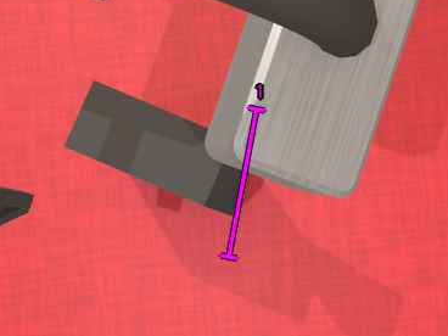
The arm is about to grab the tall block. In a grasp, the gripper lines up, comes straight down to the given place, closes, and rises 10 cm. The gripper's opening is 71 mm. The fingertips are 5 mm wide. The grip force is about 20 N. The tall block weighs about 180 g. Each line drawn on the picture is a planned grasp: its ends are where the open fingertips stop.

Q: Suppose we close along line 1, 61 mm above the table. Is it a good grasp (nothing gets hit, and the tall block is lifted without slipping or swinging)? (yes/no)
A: no
